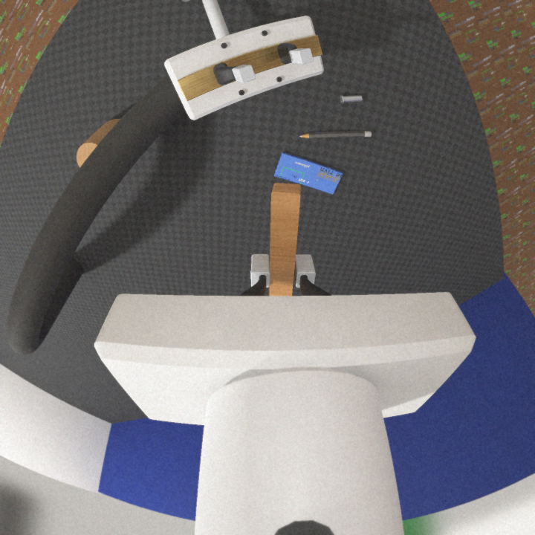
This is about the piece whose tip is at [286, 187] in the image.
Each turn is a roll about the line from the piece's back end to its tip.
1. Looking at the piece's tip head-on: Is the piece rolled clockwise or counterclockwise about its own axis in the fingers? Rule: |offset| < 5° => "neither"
Clockwise
